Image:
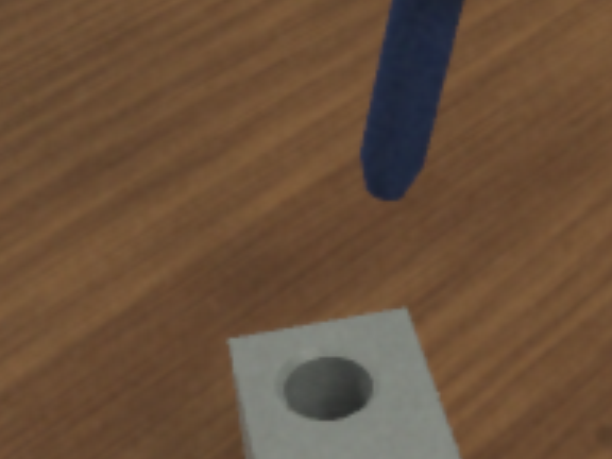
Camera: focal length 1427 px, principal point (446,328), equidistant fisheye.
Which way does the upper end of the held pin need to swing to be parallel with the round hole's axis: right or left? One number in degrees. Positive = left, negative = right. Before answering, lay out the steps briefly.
Tip at (385,188)
30 mm back along its center line: (419,36)
If it were straight, that would be at (380,34)
The difference has a component of 39.1 px right
At about 6.51 px/mm, that's 39.1 / 6.51 = 6.0 mm
Its upper end leans asin(6.0 / 30) = 12° that way, so its tip points left
Answer: 12
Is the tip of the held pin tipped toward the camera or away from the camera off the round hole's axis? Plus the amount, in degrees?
0°
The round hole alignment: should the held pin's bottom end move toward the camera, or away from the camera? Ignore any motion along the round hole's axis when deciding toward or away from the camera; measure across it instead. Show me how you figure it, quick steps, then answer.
Tip at (385,188), round hole at (327,382)
Gap along the axis ≈ 8.0 mm
Pushed straight in, it lands at (386,225)
Its miss has a component of 152.7 px away from the camera
Scale that way ≈ 4.18 px/mm
Offset = 152.7 / 4.18 = 36.5 mm
Answer: toward
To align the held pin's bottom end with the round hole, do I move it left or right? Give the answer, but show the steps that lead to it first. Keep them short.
Tip at (385,188), round hole at (327,382)
Gap along the axis ≈ 8.0 mm
Pushed straight in, it lands at (386,225)
Its miss has a component of 66.7 px right
Scale that way ≈ 6.25 px/mm
Offset = 66.7 / 6.25 = 10.7 mm
Answer: left
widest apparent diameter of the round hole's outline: 90 px
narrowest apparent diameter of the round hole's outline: 64 px
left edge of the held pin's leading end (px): (365,186)
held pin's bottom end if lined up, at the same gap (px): (324,344)
